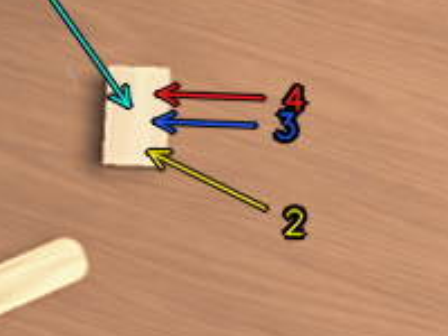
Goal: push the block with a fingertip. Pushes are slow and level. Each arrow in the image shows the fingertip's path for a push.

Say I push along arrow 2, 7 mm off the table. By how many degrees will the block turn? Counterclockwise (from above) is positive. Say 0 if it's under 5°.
-35
